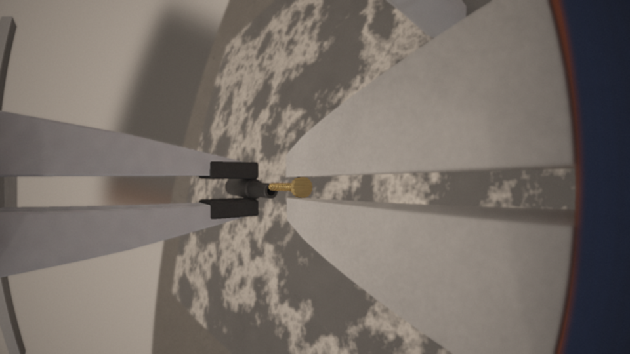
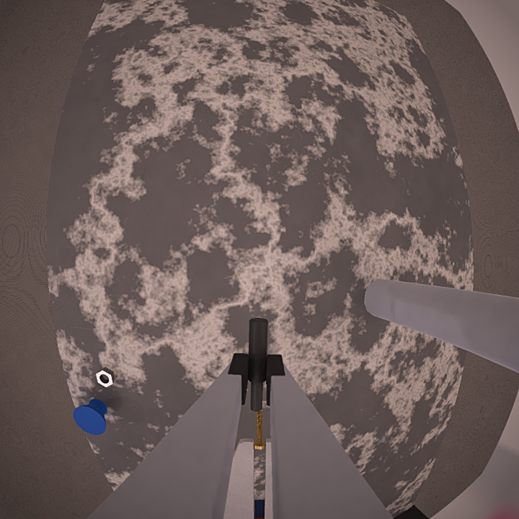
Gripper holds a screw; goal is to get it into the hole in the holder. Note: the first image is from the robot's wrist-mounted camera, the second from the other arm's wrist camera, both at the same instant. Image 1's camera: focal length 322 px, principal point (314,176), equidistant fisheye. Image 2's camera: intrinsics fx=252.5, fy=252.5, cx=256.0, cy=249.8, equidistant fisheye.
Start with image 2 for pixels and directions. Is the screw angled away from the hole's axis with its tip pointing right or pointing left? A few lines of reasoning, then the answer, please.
Tip at (259,409)
20 mm back along its center line: (259,438)
If it were straight, that would be at (258,438)
The difference has a component of 1.0 px right
At about 1.83 px/mm, that's 1.0 / 1.83 = 0.5 mm
Its back end leans asin(0.5 / 20) = 1° that way, so its tip points left
Answer: Left

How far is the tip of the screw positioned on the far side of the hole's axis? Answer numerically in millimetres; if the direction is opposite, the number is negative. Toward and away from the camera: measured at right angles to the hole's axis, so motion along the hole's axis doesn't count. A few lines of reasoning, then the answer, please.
Image 2: tip at (259,409), hole at (256,409)
Image 1: tip at (271,186), hole at (271,191)
Let g be the gap along the axis, d the offset away from image 2's camera, and s the offset to the right in image 2
s ≈ 1.8 mm
In image 2 it looks 0.1 mm out along the axis: 0.87 g - 0.49 d = 0.1
In image 1 it looks 0.1 mm out along the axis: 0.42 g + 0.9 d - 0.11 s = 0.1
Solving: g = 0.2 mm, d = 0.2 mm
Answer: 0.2

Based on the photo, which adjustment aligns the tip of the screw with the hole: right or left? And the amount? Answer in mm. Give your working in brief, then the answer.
Tip at (259,409), hole at (256,409)
Gap along the axis ≈ 0.2 mm
Pushed straight in, it lands at (259,409)
Its miss has a component of 3.4 px right
Scale that way ≈ 1.91 px/mm
Offset = 3.4 / 1.91 = 1.8 mm
Answer: Left, 1.8 mm

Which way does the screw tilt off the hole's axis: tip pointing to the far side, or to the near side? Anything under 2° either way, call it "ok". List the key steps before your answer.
Tip at (259,409)
20 mm back along its center line: (259,438)
If it were straight, that would be at (258,438)
The difference has a component of 0.5 px to the near side
At about 0.98 px/mm, that's 0.5 / 0.98 = 0.5 mm
Its back end leans asin(0.5 / 20) = 1° that way, so its tip points to the far side
Answer: ok
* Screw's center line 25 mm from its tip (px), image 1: (302,187)
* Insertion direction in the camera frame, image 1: [-0.54, -0.01, 0.84]
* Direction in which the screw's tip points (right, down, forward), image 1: [-0.52, 0.02, 0.86]
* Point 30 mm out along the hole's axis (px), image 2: (255,451)
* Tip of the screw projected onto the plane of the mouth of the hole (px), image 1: (271,186)

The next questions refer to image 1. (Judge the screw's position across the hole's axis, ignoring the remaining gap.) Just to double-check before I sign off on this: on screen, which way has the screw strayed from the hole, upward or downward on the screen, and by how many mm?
Upward, 1.8 mm

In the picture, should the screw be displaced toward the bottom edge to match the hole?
Yes
